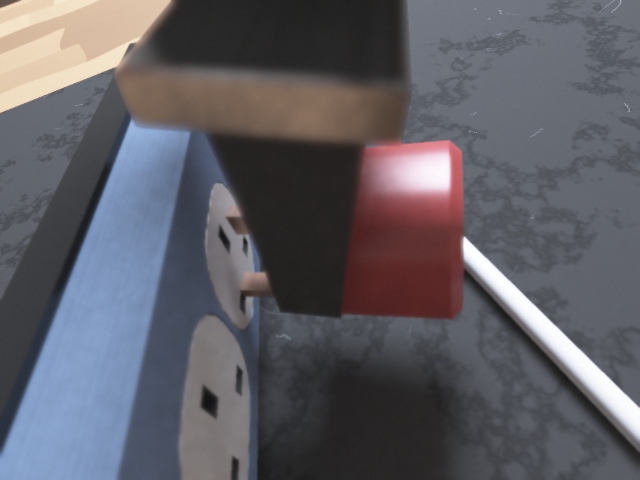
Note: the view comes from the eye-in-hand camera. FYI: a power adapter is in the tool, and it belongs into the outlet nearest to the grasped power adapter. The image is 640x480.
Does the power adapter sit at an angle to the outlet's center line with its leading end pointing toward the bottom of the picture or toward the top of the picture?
up

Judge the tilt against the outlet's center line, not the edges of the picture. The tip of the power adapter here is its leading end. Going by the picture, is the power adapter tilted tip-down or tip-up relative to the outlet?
tip-up

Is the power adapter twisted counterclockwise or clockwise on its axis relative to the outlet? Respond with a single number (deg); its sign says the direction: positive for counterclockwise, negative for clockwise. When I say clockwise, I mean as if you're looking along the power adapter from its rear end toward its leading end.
0

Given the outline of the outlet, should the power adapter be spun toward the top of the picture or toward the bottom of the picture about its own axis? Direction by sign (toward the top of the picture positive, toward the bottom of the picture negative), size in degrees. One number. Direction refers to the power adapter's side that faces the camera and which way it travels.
0

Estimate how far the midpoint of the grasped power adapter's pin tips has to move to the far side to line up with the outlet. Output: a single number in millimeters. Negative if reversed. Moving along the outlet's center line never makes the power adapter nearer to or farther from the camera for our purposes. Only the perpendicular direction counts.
-1

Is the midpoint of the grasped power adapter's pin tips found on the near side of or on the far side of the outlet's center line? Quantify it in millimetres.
1 mm to the far side

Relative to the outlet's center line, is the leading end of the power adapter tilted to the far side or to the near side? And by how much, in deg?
14° to the far side
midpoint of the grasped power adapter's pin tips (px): (242, 236)
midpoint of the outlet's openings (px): (233, 255)
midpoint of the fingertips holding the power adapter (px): (320, 249)
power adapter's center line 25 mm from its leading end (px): (320, 235)
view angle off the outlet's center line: 73°
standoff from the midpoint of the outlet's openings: 3 mm
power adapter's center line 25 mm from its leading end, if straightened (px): (322, 221)
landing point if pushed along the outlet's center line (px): (231, 238)
